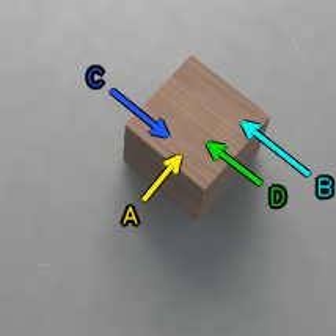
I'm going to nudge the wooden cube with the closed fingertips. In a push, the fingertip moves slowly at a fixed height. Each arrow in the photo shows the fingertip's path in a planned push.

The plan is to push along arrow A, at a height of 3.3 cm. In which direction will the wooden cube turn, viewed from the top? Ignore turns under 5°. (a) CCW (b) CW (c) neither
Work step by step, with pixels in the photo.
The push goes from (144, 198) to (178, 157).
In the photo, it goes mostly up.
The center of mass is at (194, 139).
The push's line passes through the center of mass.
Pushing up, through the center of mass, slides it with almost no turn.
Answer: c
